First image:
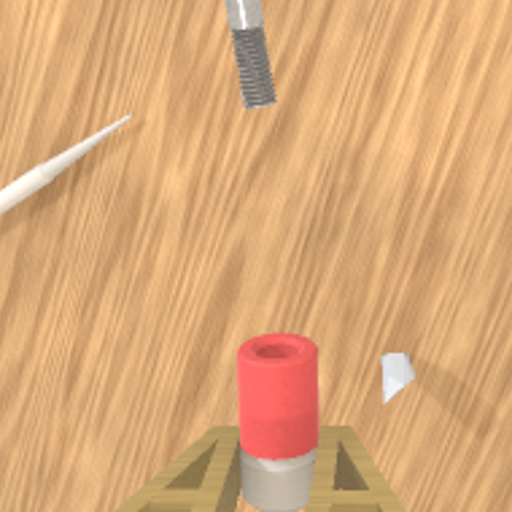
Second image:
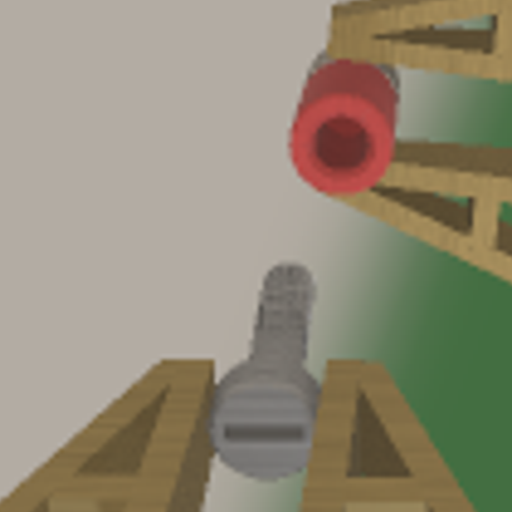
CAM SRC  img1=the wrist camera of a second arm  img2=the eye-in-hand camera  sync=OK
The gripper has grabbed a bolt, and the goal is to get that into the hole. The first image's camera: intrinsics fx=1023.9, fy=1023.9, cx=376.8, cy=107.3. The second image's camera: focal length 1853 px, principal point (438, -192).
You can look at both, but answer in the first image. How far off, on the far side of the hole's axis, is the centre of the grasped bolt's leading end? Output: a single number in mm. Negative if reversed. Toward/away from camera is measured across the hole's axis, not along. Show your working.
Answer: The first image: tip at (260, 105), hole at (277, 347)
The second image: tip at (289, 285), hole at (340, 145)
Let g be the gap along the axis, d the offset away from the first image's camera, and s the offset to the right in the first image
s ≈ -1.5 mm
In the first image it looks 33.5 mm out along the axis: 0.92 g + 0.39 d = 33.5
In the second image it looks -2.1 mm across the axis (right is positive): -0.98 d - 0.21 s = -2.1
Solving: g = 35.4 mm, d = 2.5 mm
=> 2.5

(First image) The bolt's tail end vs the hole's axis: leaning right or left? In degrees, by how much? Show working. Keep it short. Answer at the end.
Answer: Tip at (260, 105)
10 mm back along its center line: (248, 35)
If it were straight, that would be at (258, 34)
The difference has a component of 10.0 px left
At about 7.22 px/mm, that's 10.0 / 7.22 = 1.4 mm
Its tail end leans asin(1.4 / 10) = 8° that way, so its tip points right
=> left, 8°
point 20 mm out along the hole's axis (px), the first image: (273, 214)
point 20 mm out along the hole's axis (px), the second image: (327, 210)
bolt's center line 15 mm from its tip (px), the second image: (274, 378)
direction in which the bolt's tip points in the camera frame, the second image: [0.01, -0.28, 0.96]
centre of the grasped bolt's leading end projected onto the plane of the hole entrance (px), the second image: (319, 158)
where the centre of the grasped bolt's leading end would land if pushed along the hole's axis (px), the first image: (267, 341)
